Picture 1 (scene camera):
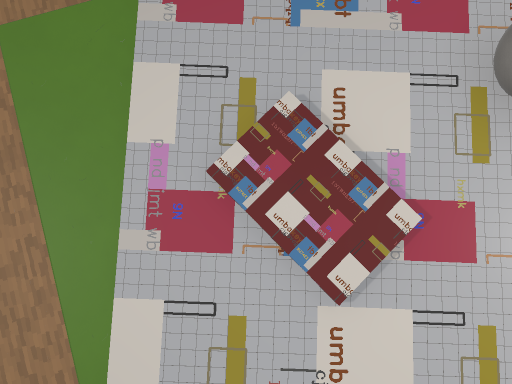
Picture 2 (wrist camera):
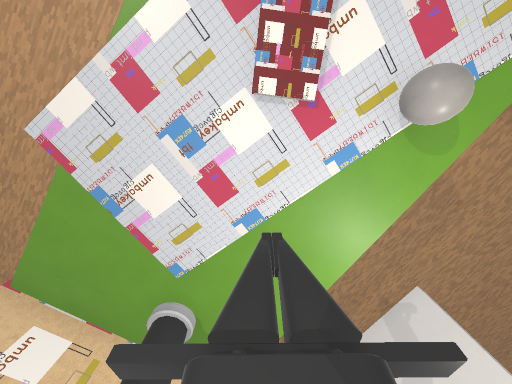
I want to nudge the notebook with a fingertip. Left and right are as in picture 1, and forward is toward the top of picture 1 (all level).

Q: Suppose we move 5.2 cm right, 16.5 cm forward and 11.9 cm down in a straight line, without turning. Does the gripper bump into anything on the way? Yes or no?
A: No
